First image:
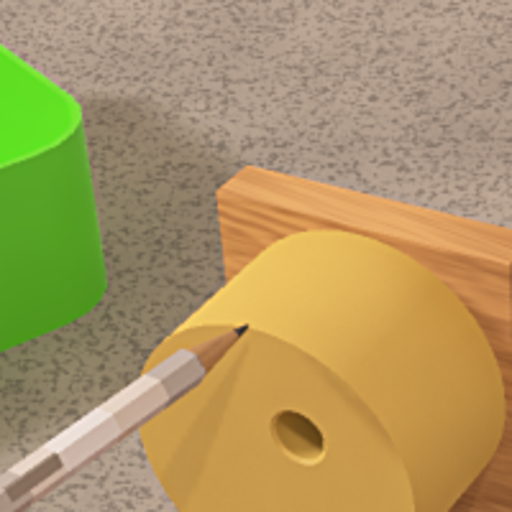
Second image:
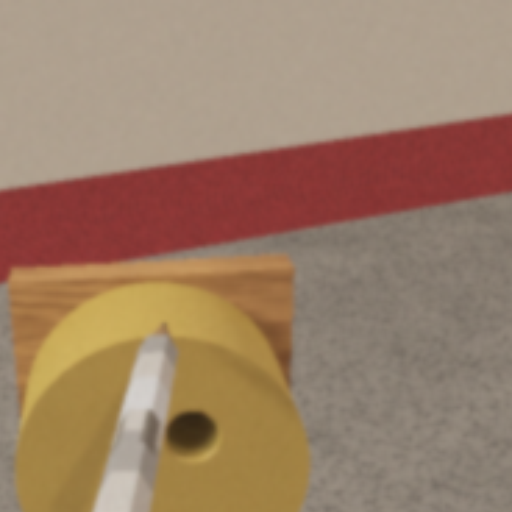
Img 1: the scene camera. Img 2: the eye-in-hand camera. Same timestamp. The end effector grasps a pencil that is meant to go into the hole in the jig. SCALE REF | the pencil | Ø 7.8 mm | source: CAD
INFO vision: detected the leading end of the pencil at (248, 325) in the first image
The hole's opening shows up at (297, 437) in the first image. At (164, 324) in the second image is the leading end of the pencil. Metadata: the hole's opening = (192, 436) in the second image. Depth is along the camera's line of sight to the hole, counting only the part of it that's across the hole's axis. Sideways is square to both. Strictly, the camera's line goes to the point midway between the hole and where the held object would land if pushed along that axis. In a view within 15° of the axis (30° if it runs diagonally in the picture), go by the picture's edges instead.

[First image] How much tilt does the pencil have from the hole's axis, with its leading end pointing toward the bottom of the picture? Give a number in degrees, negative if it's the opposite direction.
6
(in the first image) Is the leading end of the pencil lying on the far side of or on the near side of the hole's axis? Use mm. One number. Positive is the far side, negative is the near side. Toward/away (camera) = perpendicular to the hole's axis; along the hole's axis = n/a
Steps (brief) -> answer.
The first image: leading end at (248, 325), hole at (297, 437)
The second image: leading end at (164, 324), hole at (192, 436)
Let g be the gap along the axis, d the offset away from the first image's camera, and s the offset downward in the first image
s ≈ -23.2 mm
In the first image it looks -9.2 mm out along the axis: 0.76 g + 0.65 d + 0.02 s = -9.2
In the second image it looks -1.6 mm across the axis (right is positive): -0.74 d + 0.67 s = -1.6
Solving: g = 4.6 mm, d = -18.8 mm
Final answer: -18.8
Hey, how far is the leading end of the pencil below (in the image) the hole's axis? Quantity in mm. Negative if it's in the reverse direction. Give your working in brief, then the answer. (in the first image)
Leading end at (248, 325), hole at (297, 437)
Gap along the axis ≈ 4.6 mm
Pushed straight in, it lands at (260, 313)
Its miss has a component of 114.1 px toward the top of the picture
Scale that way ≈ 4.93 px/mm
Offset = 114.1 / 4.93 = 23.1 mm
Final answer: -23.1
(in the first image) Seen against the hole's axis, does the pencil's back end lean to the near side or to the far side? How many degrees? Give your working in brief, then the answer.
If it were straight, the pencil would be seen about 48° from end-on
It's seen about 52° from end-on
Its back end leans 52 - 48 = 4° to the far side, so its leading end points to the near side
Final answer: 4° to the far side
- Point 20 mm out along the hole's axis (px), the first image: (244, 492)
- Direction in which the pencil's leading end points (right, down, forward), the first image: [0.61, -0.45, 0.65]
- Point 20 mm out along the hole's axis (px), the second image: (199, 477)
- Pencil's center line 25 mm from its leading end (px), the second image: (155, 364)
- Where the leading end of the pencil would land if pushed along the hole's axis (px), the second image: (163, 317)
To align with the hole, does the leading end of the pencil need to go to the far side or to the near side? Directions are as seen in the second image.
Far side
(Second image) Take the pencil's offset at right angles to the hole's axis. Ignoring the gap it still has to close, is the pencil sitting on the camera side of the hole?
Yes
